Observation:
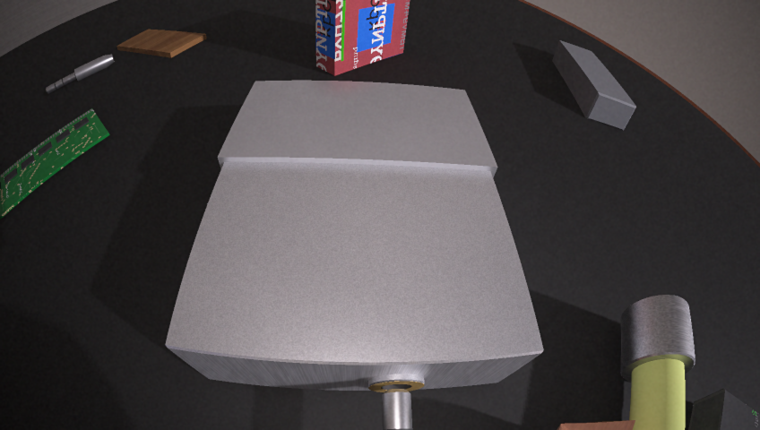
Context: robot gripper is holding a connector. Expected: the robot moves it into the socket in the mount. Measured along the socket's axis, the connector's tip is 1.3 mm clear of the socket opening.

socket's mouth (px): (396, 387)
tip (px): (396, 390)
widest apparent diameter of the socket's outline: 31 px
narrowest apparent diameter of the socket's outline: 6 px
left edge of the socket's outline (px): (381, 387)
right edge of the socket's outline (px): (411, 386)
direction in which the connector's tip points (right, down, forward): [-0.02, -0.77, 0.64]
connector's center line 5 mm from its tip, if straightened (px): (397, 412)
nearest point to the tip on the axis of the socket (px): (396, 392)
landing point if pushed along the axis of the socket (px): (395, 385)
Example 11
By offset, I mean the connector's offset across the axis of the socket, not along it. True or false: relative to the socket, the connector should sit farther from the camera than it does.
True
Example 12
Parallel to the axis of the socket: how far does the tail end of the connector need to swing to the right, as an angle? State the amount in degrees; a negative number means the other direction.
+1
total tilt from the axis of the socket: 1 deg
